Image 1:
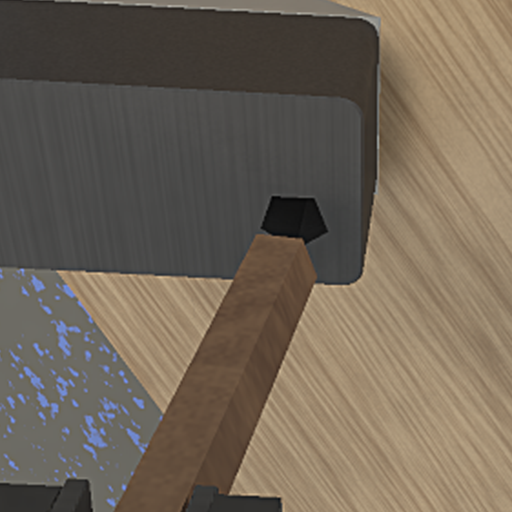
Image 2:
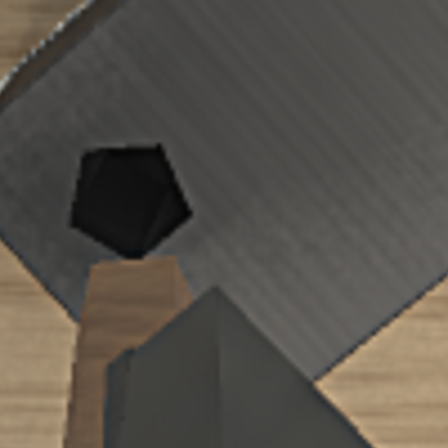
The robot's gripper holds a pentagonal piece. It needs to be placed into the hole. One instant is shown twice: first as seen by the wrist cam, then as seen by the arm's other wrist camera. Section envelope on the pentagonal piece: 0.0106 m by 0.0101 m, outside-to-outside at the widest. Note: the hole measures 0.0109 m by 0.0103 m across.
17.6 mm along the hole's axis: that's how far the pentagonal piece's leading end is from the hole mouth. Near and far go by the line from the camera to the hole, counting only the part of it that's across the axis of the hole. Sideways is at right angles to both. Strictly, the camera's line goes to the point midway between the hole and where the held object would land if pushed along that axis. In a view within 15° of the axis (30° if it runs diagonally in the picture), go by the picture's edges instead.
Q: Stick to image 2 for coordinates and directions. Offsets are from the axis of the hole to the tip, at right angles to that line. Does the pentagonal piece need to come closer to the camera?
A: Yes.

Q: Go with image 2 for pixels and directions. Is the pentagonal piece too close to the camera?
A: No.

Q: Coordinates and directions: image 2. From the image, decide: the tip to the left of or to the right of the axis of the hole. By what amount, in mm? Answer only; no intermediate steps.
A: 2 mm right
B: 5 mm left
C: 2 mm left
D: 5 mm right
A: D

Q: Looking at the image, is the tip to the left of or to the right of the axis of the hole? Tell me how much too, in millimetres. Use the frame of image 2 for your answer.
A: Right, 5 mm

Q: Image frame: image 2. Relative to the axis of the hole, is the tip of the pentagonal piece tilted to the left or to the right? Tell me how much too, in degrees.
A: Left, 4.8°

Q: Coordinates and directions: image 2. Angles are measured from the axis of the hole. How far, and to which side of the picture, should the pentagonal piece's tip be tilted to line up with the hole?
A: 4.8° to the right

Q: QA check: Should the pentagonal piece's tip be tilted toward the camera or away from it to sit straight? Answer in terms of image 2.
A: The tip should be tilted 4.7° toward the camera.

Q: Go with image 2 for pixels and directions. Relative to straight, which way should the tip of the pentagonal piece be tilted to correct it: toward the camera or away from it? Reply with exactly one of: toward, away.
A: toward
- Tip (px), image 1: (280, 261)
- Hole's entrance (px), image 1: (294, 221)
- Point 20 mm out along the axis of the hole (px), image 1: (274, 301)
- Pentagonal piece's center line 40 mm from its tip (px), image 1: (187, 463)
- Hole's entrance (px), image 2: (128, 200)
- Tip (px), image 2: (139, 314)
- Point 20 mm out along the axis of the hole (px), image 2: (96, 266)
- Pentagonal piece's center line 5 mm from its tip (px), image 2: (138, 330)
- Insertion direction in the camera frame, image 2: [0.09, -0.39, 0.92]
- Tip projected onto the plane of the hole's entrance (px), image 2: (164, 253)
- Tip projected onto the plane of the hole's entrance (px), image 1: (298, 193)

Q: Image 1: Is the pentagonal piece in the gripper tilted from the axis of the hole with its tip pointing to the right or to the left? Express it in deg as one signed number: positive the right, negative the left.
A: 6.7

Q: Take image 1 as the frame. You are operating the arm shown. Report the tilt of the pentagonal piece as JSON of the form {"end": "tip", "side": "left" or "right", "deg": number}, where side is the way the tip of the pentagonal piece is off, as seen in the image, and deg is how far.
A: {"end": "tip", "side": "right", "deg": 6.7}
